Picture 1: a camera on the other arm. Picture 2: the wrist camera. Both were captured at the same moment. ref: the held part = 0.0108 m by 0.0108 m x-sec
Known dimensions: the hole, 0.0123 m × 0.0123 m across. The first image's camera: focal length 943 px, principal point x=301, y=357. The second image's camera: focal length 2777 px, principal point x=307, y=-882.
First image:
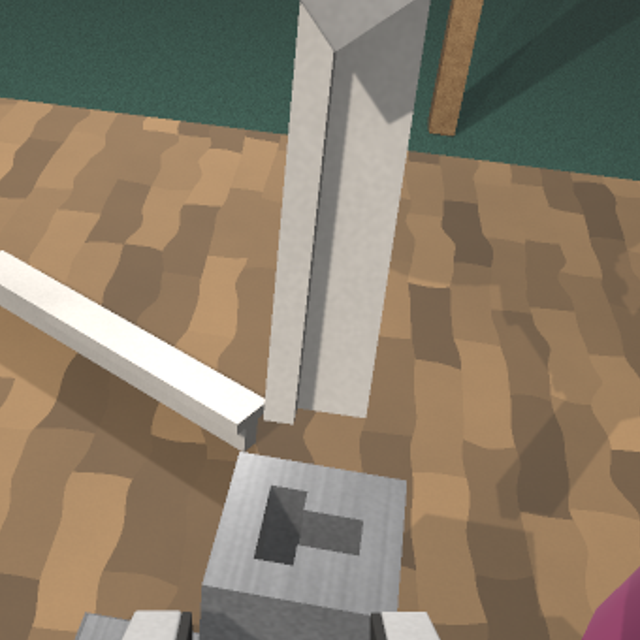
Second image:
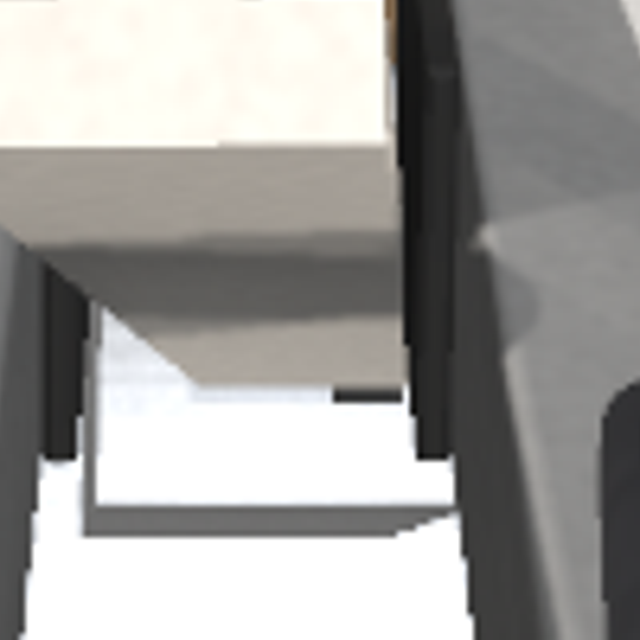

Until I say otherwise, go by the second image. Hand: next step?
Tilt the held part's rear end 7° right, pivoting on its bottom. Shift the held part 1.2 mm right and 1.5 mm up in the image. Then push it straight in.
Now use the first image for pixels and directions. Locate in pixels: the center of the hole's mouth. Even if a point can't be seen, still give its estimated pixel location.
x=311, y=529
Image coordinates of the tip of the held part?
x=318, y=400
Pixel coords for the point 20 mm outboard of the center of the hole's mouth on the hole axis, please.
x=331, y=406
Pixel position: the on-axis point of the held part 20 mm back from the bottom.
x=339, y=234
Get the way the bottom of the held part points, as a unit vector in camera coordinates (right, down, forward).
[-0.09, 0.86, 0.50]
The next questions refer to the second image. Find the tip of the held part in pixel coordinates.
x=305, y=271
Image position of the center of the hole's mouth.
x=295, y=286
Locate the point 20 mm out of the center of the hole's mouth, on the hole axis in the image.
x=329, y=239
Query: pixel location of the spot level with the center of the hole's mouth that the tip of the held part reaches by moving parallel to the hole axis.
x=275, y=313
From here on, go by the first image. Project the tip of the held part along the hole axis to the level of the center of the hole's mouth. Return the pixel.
x=301, y=519
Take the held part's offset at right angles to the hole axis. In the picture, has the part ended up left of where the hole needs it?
Yes
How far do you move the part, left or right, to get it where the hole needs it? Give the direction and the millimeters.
1.5 mm right
